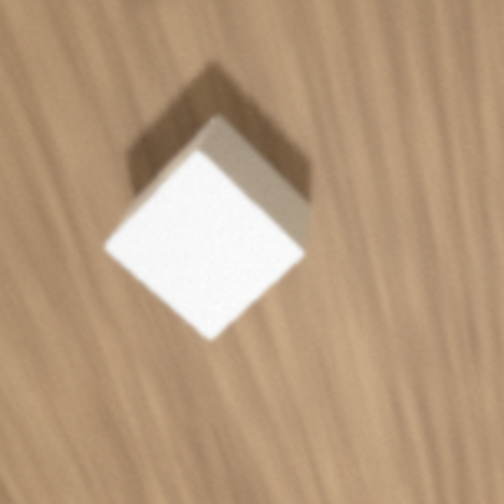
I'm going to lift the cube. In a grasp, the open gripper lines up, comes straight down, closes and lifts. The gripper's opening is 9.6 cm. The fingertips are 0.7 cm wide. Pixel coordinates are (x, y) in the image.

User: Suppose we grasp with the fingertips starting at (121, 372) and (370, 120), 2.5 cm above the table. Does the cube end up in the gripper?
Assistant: Yes.
